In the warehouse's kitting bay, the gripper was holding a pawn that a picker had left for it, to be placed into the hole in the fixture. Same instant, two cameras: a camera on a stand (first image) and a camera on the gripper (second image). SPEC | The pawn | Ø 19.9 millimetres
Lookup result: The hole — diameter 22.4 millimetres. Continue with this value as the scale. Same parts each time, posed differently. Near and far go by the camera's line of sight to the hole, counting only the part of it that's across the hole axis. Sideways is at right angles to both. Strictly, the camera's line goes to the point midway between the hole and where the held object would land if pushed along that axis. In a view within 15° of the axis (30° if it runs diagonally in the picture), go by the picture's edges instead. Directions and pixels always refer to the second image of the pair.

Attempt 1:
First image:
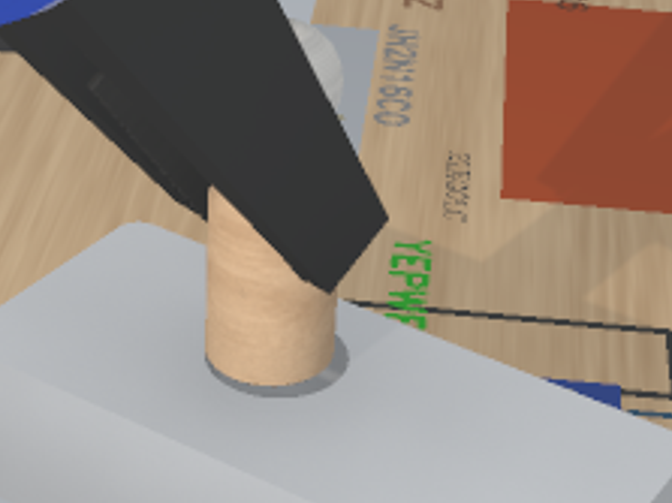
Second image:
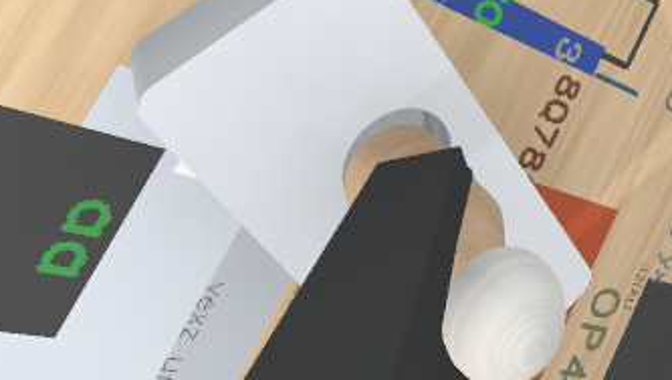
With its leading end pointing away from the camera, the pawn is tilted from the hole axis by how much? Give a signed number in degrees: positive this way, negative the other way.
0
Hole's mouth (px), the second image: [399, 162]
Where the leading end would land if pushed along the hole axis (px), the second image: [390, 168]

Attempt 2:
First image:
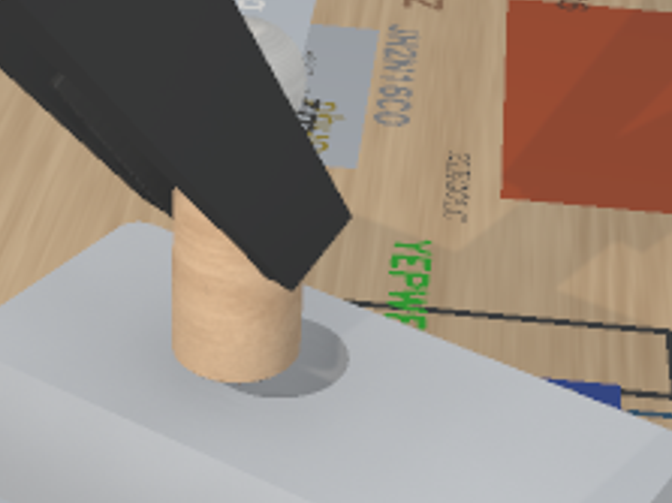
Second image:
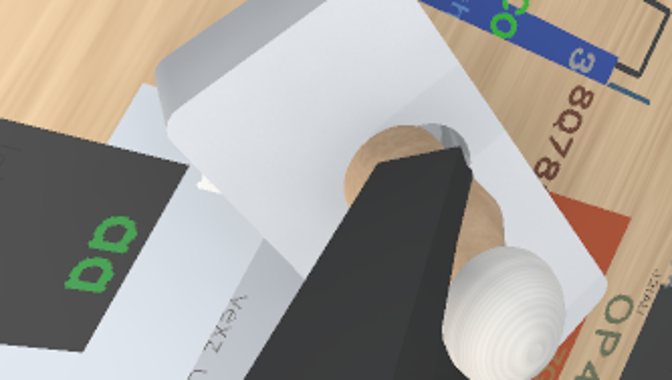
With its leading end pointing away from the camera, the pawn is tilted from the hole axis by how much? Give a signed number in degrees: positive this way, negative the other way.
0
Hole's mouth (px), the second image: [420, 177]
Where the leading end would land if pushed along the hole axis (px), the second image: [392, 170]

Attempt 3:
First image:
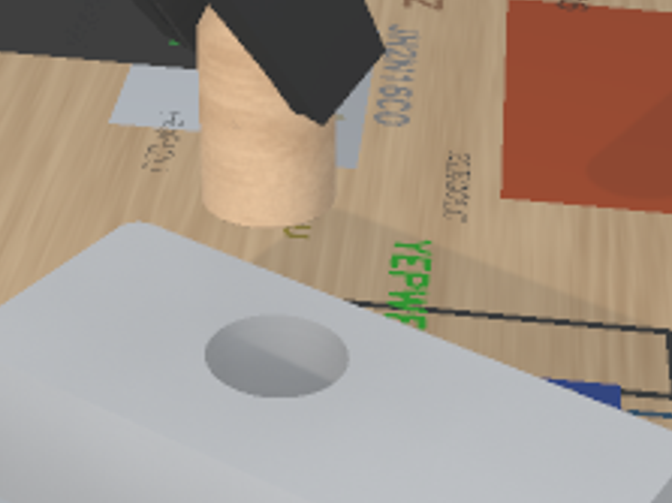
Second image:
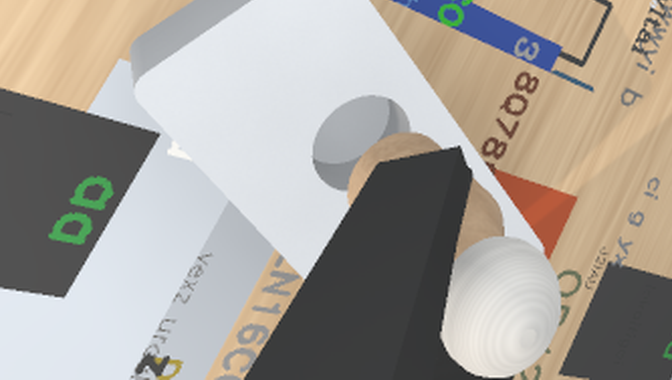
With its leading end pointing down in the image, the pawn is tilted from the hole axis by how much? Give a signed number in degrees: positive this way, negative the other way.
+3
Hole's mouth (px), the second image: [363, 143]
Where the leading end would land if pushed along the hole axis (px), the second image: [358, 131]
